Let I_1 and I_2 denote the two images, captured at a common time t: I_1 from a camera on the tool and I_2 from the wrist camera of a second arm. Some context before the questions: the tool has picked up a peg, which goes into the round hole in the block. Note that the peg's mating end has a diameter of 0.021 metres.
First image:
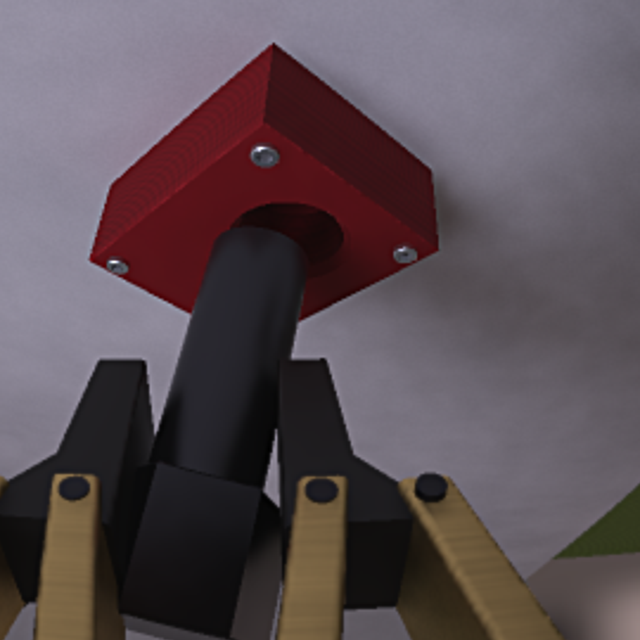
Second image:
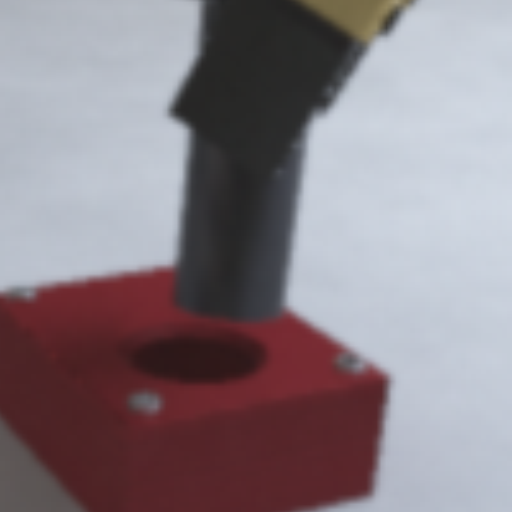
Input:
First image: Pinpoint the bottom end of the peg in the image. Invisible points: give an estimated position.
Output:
(260, 259)
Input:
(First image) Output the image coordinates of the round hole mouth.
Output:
(289, 243)
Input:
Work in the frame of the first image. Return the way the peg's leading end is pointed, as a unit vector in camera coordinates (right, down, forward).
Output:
[0.18, -0.77, 0.61]
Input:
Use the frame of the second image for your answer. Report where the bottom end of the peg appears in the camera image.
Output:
(227, 304)
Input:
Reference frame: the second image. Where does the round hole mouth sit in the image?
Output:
(193, 351)
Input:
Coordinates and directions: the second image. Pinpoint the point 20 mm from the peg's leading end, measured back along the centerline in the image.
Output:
(240, 196)
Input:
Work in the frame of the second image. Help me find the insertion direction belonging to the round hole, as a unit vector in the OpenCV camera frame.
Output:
[-0.02, 0.85, 0.53]
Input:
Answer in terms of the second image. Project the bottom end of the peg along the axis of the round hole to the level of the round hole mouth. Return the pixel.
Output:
(224, 344)
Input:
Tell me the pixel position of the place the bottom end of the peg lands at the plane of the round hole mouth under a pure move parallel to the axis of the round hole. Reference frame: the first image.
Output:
(263, 230)
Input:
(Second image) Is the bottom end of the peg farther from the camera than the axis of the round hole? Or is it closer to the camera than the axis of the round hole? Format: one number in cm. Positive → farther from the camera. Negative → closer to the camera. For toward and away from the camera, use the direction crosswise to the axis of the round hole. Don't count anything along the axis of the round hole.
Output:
0.45
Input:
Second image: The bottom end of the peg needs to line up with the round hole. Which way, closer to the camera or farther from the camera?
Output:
Closer
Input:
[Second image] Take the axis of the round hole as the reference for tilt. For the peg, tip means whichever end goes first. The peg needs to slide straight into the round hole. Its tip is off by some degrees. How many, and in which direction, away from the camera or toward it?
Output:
6 degrees, toward the camera.
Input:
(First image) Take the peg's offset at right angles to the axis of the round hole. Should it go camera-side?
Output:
No.
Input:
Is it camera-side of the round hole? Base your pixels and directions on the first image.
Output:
Yes.
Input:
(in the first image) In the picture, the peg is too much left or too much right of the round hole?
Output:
Too much left
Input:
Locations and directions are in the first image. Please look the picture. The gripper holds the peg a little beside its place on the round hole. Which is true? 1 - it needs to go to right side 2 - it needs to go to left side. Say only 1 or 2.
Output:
1
